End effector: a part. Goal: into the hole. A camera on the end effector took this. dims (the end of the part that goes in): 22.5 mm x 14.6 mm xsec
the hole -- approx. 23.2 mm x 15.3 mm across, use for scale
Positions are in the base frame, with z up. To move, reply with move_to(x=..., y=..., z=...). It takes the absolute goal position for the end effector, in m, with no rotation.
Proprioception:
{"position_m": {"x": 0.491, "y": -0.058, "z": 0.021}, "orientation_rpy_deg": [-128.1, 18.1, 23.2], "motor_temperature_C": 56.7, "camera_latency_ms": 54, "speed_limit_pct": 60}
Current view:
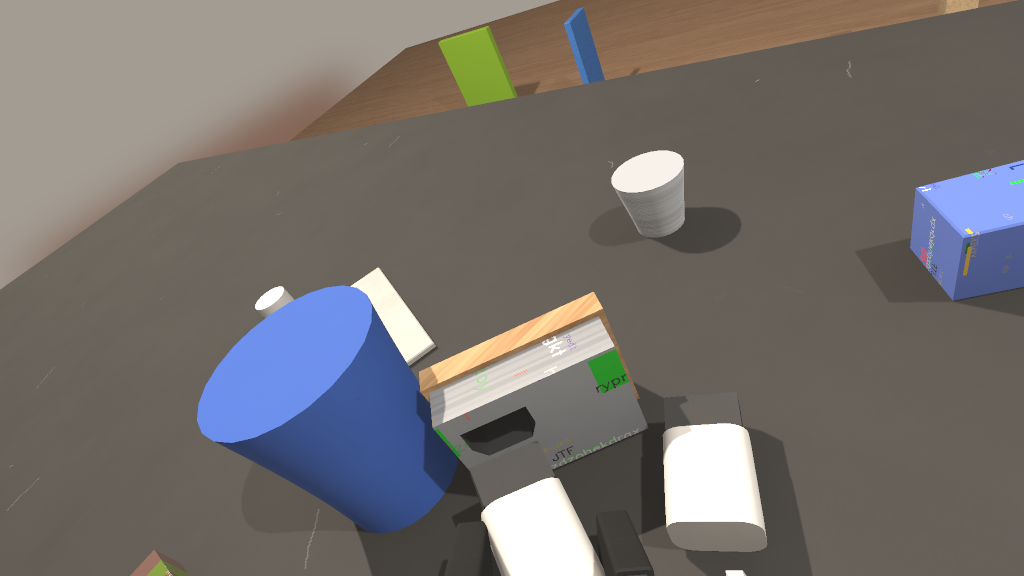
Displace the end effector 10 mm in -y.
move_to(x=0.491, y=-0.068, z=0.021)
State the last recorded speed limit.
60%
